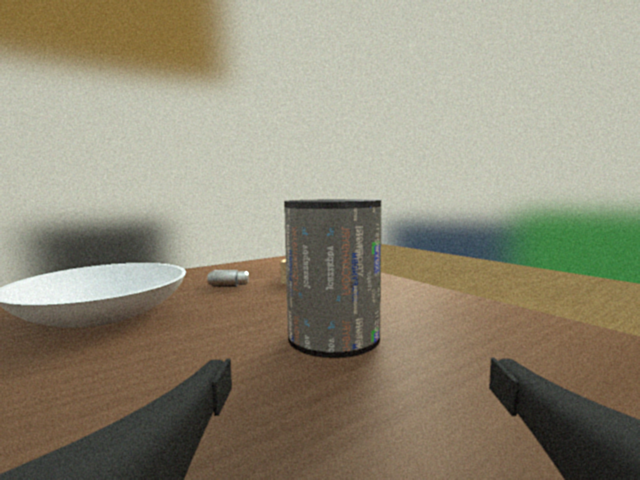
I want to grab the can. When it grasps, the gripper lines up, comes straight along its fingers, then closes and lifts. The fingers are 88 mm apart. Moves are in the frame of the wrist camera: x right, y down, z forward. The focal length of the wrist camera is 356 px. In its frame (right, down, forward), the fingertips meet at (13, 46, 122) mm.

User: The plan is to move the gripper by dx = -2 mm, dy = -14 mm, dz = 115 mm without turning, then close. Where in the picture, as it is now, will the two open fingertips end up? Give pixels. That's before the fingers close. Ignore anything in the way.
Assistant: (271, 288) and (403, 287)

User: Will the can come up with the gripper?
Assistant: No.

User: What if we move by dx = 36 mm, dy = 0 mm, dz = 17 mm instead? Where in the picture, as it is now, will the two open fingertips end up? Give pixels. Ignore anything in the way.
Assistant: (334, 356) and (561, 356)

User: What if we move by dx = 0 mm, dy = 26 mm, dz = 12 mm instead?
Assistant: (239, 429) and (473, 429)

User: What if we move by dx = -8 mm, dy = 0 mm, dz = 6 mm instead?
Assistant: (214, 366) and (459, 366)

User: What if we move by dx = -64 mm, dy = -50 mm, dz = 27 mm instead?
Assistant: (96, 230) and (305, 228)
